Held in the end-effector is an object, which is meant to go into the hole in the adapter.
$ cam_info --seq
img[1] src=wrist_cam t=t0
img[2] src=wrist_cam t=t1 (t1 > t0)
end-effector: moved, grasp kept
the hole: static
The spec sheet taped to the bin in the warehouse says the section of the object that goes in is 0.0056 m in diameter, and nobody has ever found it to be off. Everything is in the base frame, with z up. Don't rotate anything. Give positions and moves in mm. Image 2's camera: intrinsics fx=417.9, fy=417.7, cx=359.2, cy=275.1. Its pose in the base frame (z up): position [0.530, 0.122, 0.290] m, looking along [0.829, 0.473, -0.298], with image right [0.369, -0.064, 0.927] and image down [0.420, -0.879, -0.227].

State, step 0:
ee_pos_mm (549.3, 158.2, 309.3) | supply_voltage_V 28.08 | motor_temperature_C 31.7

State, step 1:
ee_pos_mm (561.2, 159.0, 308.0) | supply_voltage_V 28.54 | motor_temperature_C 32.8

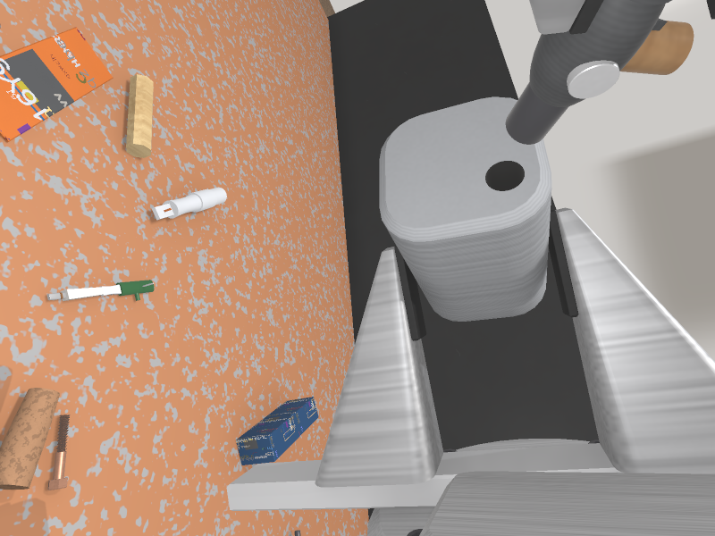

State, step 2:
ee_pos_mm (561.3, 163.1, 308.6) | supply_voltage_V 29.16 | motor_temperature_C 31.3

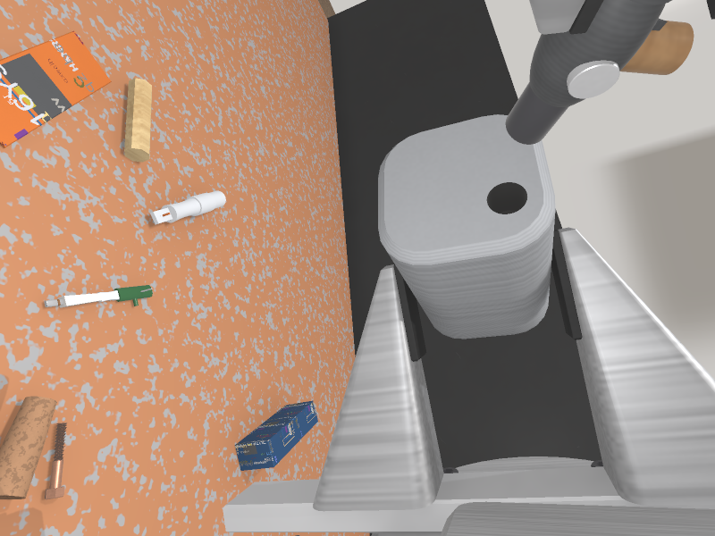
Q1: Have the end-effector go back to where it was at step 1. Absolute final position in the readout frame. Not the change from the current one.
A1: (561.2, 159.0, 308.0)
